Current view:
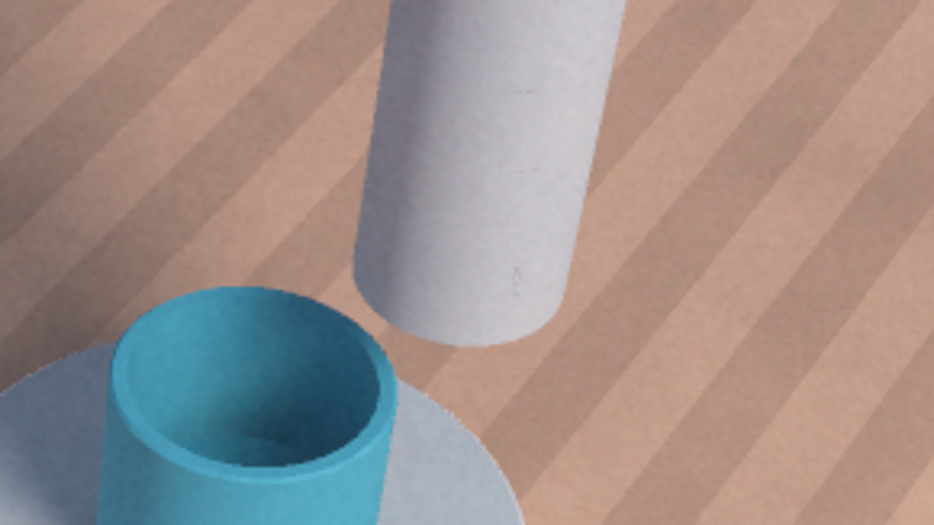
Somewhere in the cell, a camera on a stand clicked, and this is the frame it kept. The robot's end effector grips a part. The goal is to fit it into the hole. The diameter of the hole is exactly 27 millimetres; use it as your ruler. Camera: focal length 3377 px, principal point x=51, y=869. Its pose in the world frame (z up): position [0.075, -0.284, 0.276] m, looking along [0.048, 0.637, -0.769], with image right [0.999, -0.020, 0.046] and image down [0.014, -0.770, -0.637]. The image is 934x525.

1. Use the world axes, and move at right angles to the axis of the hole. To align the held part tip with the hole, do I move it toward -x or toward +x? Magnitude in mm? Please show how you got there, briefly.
Move to the right ≈ -19.7 mm, along [0.98, -0.18, 0.00]
Move away from the viewer ≈ -8.6 mm, along [0.18, 0.98, 0.00]
x: -19.7 × 0.98 + -8.6 × 0.18 = -20.9 mm
Final answer: 20.9 mm -x

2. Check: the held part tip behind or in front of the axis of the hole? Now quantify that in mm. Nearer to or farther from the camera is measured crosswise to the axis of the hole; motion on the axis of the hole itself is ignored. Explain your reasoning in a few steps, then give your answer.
Tip at x=458, y=274, hole at x=253, y=379
Gap along the axis ≈ 10.8 mm
Pushed straight in, it lands at x=444, y=352
Its miss has a component of 53.5 px away from the viewer
Scale that way ≈ 6.25 px/mm
Offset = 53.5 / 6.25 = 8.6 mm
Final answer: 8.6 mm behind

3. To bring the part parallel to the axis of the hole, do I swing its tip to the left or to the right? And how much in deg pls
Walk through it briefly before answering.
Tip at x=458, y=274
30 mm back along its center line: x=500, y=38
If it were straight, that would be at x=500, y=38
The difference has a component of 0.0 px to the left
At about 10.21 px/mm, that's 0.0 / 10.21 = 0.0 mm
Its upper end leans asin(0.0 / 30) = 0° that way
Final answer: 0°

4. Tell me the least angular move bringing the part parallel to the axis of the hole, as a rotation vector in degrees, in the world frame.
[0, 0, 0]

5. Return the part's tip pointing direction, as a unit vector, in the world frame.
[0.00, 0.00, -1.00]

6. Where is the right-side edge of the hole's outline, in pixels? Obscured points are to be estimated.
x=378, y=397

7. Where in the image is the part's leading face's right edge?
x=564, y=289

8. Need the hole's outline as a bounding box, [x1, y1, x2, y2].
[127, 296, 379, 467]

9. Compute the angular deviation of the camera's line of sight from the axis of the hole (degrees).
48

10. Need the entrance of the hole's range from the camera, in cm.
36.4 cm

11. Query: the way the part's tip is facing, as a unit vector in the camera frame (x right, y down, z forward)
[-0.05, 0.64, 0.77]

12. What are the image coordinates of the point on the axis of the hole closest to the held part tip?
x=263, y=301
